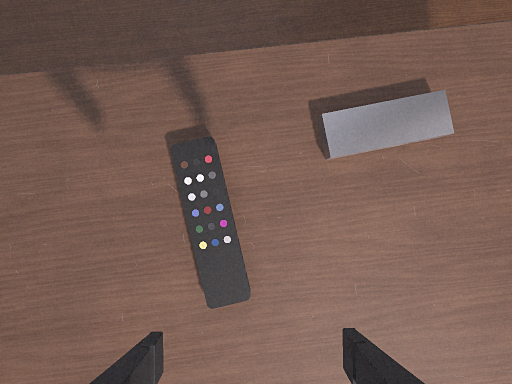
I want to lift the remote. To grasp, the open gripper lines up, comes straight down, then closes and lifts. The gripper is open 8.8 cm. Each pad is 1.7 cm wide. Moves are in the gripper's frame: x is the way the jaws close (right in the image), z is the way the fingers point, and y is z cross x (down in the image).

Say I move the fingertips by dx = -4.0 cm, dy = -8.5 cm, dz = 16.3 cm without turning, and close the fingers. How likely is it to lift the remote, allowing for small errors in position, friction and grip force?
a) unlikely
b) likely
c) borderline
b

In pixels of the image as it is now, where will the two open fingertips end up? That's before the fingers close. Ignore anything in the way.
(167, 188) and (255, 187)

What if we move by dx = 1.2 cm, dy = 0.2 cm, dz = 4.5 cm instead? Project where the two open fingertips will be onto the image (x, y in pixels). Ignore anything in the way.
(201, 320) and (340, 318)

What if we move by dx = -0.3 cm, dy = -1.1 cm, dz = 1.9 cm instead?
(166, 316) and (326, 313)
